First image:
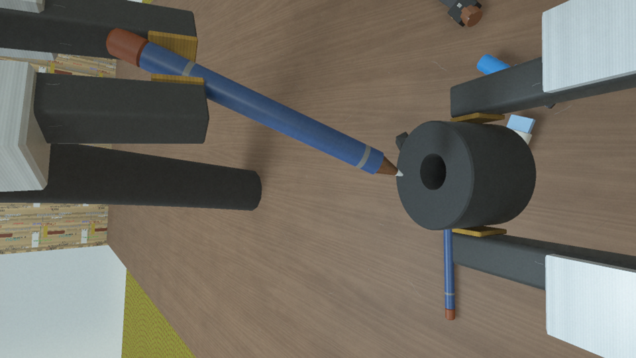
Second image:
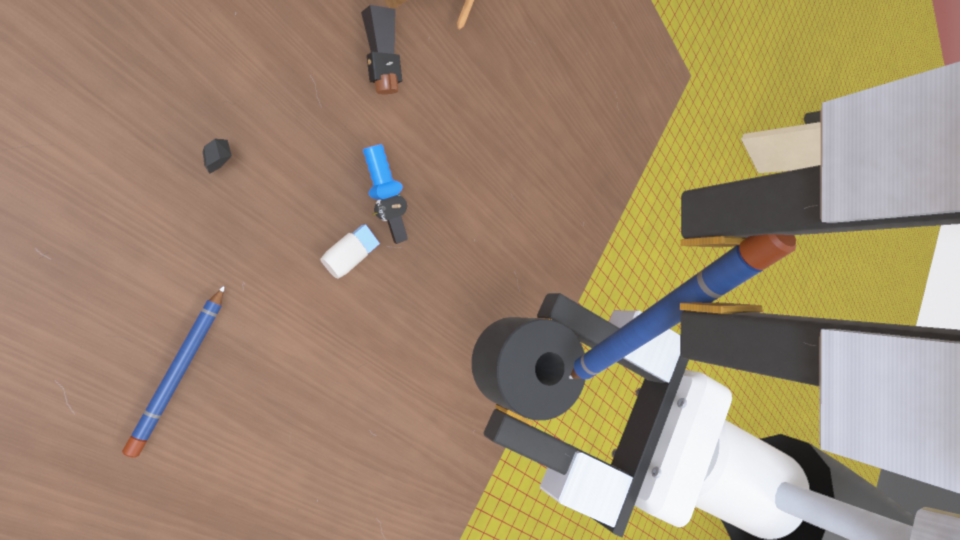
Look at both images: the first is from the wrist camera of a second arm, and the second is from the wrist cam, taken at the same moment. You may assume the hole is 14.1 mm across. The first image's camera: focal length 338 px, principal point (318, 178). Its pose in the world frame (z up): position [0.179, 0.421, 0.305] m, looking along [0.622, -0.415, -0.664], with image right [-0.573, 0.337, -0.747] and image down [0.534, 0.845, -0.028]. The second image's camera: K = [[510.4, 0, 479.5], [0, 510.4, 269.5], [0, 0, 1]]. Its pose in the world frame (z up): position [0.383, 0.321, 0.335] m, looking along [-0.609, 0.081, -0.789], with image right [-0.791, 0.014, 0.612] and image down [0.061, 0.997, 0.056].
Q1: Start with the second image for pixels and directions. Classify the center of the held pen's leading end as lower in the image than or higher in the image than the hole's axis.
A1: lower
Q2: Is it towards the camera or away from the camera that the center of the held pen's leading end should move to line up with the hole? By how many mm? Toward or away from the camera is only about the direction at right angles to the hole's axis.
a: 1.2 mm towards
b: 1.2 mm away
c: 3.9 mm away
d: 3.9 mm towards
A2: a
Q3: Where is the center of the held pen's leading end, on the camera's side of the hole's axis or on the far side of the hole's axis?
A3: far side
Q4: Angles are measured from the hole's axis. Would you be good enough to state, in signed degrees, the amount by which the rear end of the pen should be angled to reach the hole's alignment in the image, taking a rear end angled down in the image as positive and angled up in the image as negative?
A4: +26°
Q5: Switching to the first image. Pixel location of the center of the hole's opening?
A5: (432, 171)
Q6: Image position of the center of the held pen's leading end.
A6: (402, 175)
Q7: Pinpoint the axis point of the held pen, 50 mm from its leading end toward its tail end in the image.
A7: (273, 114)
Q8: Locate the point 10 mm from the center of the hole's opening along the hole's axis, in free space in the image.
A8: (411, 172)
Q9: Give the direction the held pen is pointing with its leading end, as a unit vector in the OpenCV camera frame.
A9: [0.90, 0.39, 0.20]
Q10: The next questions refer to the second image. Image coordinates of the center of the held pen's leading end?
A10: (570, 377)
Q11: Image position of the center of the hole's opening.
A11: (549, 368)
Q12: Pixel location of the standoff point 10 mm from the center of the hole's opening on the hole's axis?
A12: (561, 371)
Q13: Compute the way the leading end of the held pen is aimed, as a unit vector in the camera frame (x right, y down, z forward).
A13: [-0.35, 0.49, 0.80]
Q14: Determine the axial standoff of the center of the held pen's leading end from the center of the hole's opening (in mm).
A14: 15.1 mm
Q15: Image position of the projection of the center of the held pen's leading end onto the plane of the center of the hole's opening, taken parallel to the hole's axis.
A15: (551, 372)
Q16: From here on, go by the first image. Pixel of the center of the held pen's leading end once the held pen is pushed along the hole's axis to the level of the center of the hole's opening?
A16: (435, 174)
